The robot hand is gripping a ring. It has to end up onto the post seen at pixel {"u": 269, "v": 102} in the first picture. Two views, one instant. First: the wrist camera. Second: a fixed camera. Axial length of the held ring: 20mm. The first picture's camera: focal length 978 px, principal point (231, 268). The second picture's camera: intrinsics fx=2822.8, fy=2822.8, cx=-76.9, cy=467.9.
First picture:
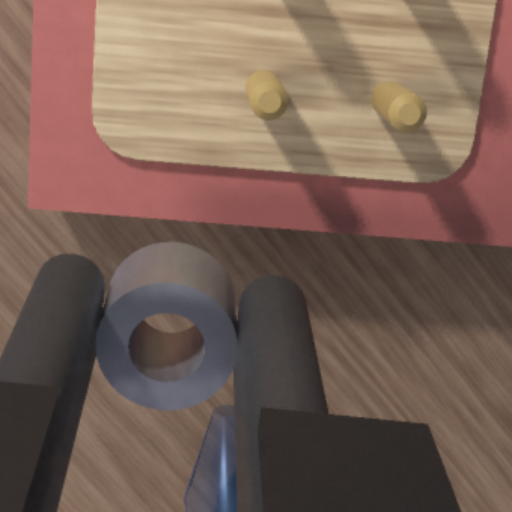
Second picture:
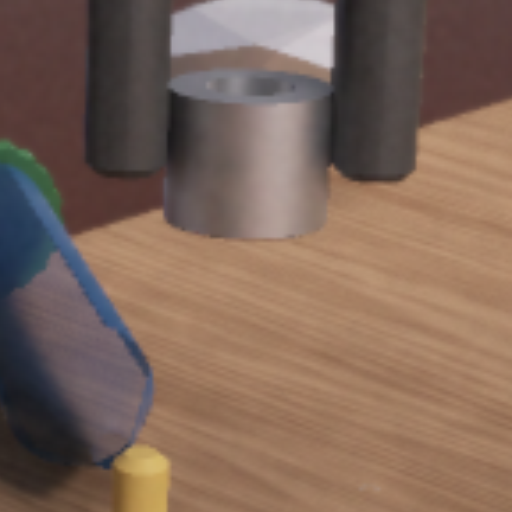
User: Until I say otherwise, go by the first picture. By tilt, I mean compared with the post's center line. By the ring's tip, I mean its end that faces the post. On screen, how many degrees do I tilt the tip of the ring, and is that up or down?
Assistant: 4°, down
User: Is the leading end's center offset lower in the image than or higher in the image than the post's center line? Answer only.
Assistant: lower
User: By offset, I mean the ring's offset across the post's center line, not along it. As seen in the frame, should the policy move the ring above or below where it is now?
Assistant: Above
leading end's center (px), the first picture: (171, 301)
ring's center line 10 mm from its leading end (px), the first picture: (169, 323)
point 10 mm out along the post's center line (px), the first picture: (272, 109)
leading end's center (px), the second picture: (244, 219)
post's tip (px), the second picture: (141, 452)
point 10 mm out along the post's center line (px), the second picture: (144, 385)
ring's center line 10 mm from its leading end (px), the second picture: (247, 152)
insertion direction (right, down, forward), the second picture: [0.00, 0.91, 0.41]
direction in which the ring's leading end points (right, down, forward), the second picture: [-0.01, 0.94, 0.34]
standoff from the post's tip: 21.7 mm
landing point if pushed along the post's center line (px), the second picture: (237, 356)
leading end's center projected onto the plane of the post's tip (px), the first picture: (175, 267)
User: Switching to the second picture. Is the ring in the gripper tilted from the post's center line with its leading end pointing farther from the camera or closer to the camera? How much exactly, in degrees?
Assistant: 4° closer
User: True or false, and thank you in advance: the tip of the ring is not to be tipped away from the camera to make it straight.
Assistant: False
